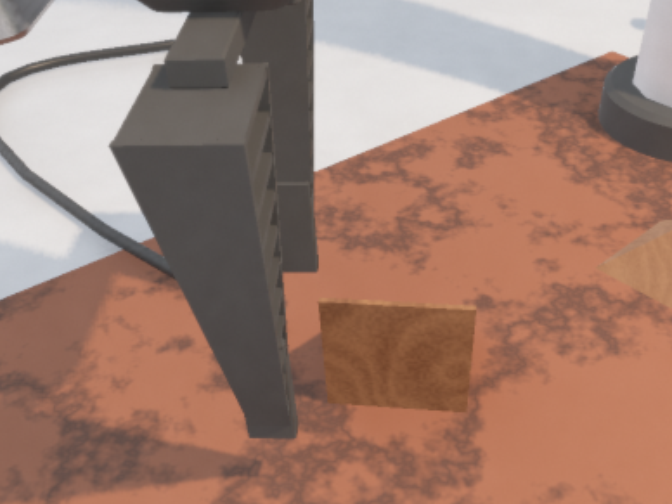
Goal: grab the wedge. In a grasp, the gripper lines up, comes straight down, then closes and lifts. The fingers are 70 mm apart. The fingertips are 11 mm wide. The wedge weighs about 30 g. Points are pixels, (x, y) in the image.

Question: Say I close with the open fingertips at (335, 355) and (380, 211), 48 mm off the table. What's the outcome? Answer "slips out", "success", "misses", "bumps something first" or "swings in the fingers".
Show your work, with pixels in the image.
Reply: Way in: clear.
Between the pads: nothing. They close 3 mm short of it.
Answer: misses
